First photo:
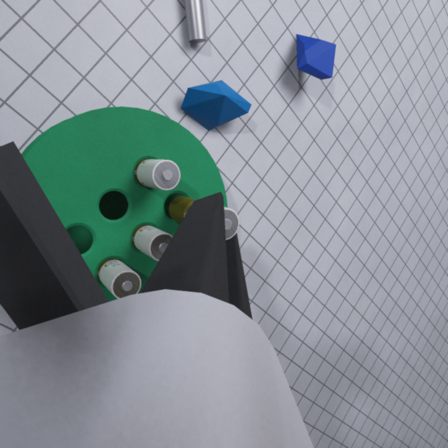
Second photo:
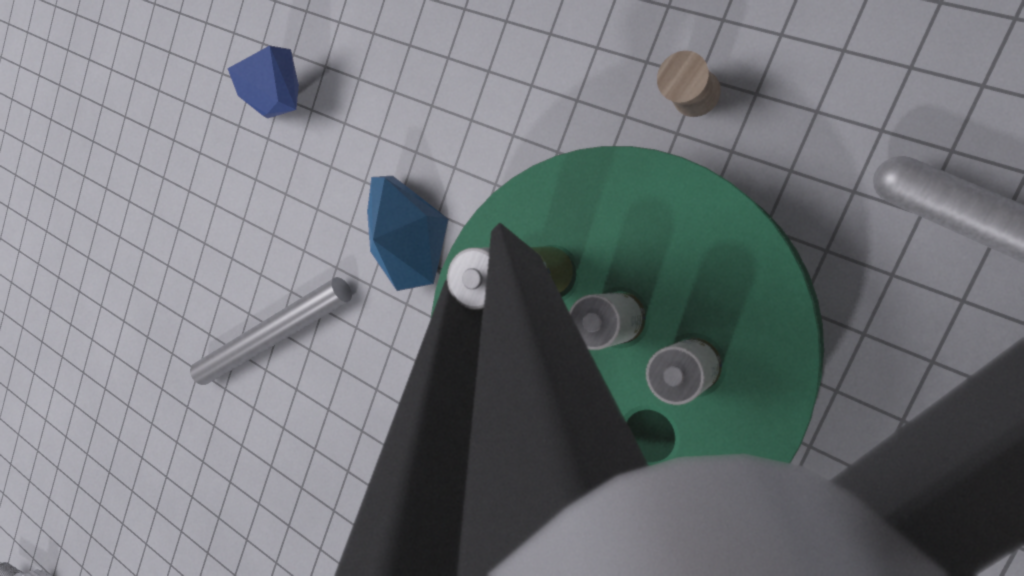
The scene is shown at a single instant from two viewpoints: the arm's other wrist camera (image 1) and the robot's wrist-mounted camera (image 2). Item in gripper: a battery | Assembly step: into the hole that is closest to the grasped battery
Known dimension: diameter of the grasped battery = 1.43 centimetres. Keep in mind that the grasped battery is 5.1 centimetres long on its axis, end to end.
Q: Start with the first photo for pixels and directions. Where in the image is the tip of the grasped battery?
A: (180, 208)

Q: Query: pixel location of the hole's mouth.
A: (177, 206)

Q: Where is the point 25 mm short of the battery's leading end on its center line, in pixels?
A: (200, 215)

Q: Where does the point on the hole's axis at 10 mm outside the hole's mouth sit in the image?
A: (185, 208)

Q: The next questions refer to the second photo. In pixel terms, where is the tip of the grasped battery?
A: (550, 270)

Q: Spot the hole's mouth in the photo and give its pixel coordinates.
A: (551, 274)

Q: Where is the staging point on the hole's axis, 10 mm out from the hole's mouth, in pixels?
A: (538, 274)

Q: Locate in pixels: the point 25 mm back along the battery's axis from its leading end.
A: (516, 274)

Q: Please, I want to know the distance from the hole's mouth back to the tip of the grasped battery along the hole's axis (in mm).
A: 3.1

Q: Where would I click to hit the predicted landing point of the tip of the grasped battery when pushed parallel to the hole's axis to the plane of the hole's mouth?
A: (554, 270)

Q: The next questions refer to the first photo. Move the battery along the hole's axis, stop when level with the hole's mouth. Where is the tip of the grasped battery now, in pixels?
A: (178, 208)

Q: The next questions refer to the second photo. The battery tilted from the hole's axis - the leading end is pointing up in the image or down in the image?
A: Up

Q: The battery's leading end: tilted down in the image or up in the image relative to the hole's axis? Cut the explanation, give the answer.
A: Up

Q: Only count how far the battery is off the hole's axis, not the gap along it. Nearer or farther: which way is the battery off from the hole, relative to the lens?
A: Nearer

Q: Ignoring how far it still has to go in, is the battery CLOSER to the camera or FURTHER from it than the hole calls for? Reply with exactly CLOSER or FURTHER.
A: CLOSER

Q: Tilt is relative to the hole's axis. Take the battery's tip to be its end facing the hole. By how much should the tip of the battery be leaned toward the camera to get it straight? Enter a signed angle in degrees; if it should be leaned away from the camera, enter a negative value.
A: 2°

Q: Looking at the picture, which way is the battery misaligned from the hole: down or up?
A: Up

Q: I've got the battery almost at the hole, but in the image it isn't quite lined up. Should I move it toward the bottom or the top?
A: bottom

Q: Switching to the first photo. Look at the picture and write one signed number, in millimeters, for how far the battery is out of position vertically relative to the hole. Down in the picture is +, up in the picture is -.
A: +0.8 mm

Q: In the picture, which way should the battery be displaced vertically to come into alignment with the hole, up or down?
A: Up
